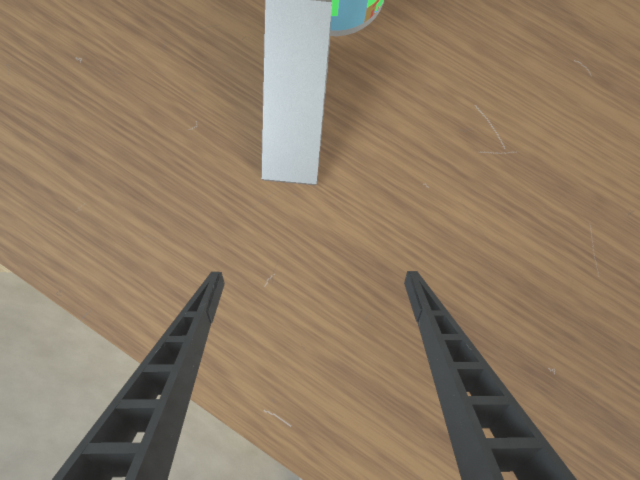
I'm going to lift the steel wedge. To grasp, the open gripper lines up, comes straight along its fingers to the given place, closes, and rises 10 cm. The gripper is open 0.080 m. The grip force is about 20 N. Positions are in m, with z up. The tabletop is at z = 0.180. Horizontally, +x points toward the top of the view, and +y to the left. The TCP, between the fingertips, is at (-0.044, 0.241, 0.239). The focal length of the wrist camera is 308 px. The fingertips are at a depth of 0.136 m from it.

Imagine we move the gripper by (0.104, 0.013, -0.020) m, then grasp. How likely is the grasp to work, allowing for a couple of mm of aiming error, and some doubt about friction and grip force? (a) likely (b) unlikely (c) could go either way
b
